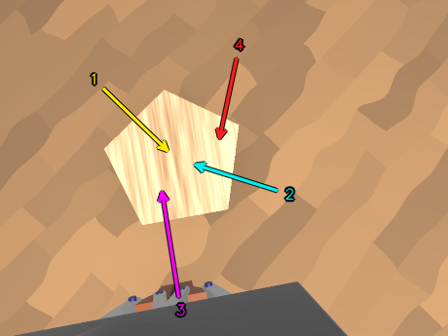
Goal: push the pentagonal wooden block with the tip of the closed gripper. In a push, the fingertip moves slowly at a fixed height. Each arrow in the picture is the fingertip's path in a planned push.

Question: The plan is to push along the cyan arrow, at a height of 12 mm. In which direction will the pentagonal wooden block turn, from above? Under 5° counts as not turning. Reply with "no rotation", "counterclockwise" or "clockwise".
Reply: no rotation
